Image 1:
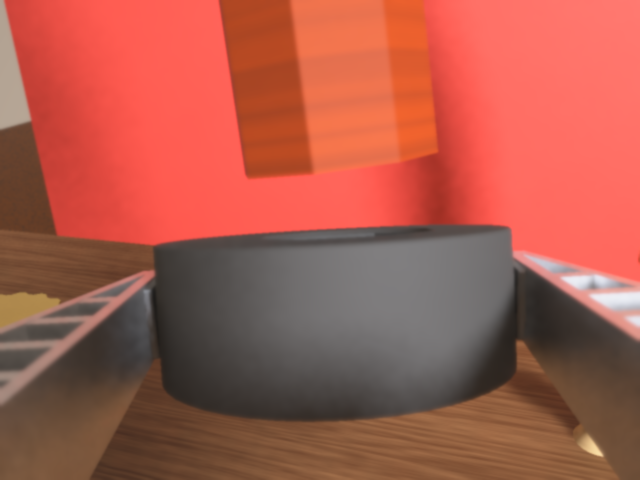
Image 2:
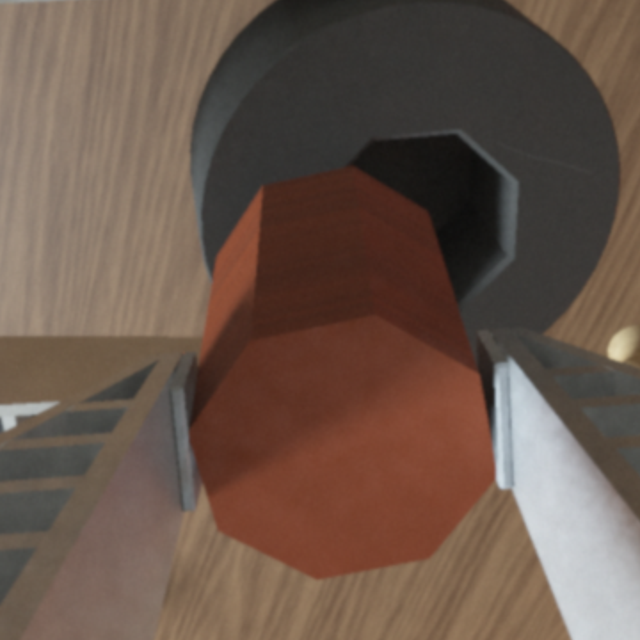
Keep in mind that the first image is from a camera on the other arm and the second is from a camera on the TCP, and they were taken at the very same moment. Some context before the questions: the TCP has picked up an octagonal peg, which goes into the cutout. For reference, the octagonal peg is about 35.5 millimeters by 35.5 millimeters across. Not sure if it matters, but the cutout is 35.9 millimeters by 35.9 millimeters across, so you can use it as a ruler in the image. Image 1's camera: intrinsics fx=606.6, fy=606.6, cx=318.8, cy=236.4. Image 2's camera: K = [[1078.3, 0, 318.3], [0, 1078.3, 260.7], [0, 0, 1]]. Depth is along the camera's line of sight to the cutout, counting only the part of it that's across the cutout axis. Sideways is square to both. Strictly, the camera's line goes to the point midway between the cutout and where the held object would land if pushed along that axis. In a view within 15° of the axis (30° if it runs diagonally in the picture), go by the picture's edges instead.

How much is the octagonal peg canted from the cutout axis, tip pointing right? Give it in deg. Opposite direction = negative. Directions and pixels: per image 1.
4

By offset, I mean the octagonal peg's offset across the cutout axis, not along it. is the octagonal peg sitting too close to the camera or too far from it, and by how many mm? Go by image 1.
too close to the camera, 18.0 mm

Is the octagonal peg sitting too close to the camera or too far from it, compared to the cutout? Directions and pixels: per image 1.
Too close

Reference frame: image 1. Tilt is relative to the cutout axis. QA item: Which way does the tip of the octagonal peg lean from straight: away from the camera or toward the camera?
The tip leans 8° away from the camera.

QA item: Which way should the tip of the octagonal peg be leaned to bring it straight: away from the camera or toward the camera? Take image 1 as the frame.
The tip should be leaned 8° toward the camera.

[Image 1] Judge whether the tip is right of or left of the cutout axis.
left

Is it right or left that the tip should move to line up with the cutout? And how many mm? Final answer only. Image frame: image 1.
1.0 mm right

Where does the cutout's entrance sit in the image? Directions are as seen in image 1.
(345, 233)

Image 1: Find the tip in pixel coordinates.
(337, 163)

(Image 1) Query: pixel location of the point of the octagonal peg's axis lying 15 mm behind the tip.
(327, 85)

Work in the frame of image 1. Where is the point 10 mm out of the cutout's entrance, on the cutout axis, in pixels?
(343, 189)

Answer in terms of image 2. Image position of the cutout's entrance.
(415, 231)

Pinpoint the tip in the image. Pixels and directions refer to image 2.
(330, 274)

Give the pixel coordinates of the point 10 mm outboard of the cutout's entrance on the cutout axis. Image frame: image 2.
(429, 256)

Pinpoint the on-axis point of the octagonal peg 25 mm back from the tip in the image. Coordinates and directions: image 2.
(336, 344)

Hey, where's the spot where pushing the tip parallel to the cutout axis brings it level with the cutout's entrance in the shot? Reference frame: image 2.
(317, 236)

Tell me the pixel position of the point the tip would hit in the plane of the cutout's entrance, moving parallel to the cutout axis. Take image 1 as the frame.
(341, 237)

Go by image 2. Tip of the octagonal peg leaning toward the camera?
No

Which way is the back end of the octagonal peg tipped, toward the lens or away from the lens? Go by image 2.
Toward the lens

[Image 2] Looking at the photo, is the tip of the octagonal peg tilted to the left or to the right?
To the right.

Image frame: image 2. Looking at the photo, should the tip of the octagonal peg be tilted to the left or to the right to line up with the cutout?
To the left.
